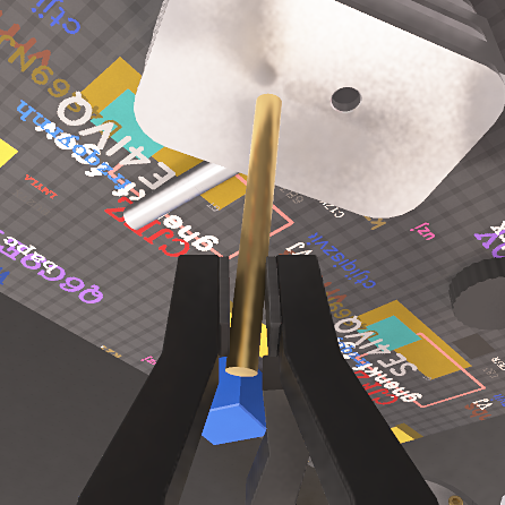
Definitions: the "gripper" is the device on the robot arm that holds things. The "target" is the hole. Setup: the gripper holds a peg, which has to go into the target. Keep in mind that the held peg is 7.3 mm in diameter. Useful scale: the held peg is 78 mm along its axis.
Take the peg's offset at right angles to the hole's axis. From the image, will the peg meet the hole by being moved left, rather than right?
No

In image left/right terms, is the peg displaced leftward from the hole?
Yes

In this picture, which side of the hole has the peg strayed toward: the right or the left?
It has strayed toward the left.

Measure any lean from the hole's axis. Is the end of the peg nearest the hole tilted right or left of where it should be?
right

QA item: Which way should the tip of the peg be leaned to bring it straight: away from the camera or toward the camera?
The tip should be leaned 14° away from the camera.

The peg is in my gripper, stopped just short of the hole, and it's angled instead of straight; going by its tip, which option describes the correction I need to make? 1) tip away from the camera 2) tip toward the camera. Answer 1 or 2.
1

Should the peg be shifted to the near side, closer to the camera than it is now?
No
